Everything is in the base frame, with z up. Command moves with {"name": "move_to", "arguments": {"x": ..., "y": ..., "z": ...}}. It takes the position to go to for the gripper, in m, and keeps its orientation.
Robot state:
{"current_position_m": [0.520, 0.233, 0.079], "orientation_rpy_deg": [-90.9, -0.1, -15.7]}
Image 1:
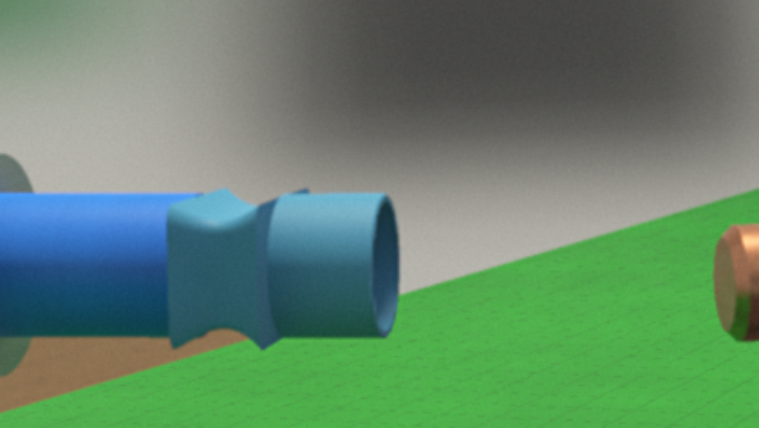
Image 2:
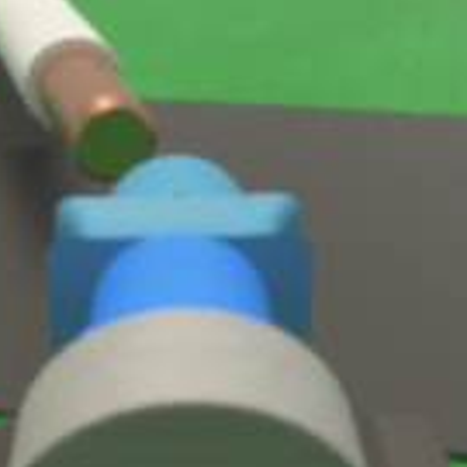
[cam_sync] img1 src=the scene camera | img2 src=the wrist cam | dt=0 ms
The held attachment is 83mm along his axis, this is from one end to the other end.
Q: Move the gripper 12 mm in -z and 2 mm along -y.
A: {"name": "move_to", "arguments": {"x": 0.520, "y": 0.231, "z": 0.067}}
